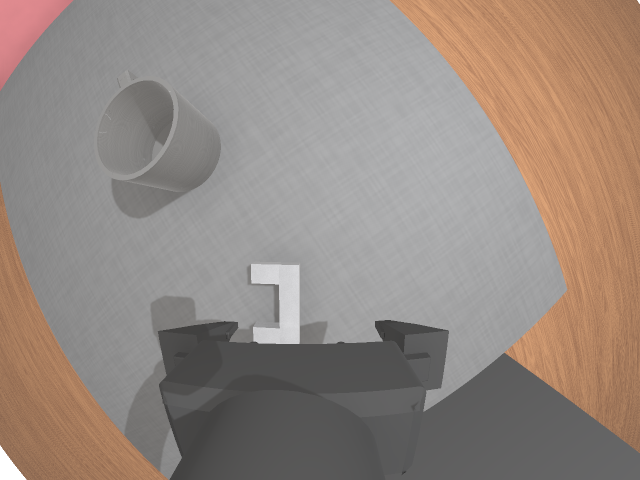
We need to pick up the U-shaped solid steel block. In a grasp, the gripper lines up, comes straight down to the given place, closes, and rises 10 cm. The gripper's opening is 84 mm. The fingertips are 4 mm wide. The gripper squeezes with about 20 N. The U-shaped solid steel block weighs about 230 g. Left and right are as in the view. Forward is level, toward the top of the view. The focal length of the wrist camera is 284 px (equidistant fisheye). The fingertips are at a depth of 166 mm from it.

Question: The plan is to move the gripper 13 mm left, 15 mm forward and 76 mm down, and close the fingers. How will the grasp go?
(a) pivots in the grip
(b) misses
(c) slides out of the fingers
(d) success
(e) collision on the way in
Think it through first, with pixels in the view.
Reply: Open fingertips: (247, 278) and (344, 277)
Their height above the table: 5 mm
Way in: clear.
The fingers overlap it by 10 mm from their tips.
Width at the pads: 41 mm
Once gripped, the pads press on it about 5° from head-on.
Weight: about 230 g
Center of mass: (280, 304), 23 mm horizontally from the middle of where it's gripped
The pads can hold that.
Answer: d

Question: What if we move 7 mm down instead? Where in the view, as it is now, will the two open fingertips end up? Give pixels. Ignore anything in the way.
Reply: (241, 321) and (373, 320)

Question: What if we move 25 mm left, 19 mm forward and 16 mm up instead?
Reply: (187, 299) and (334, 301)
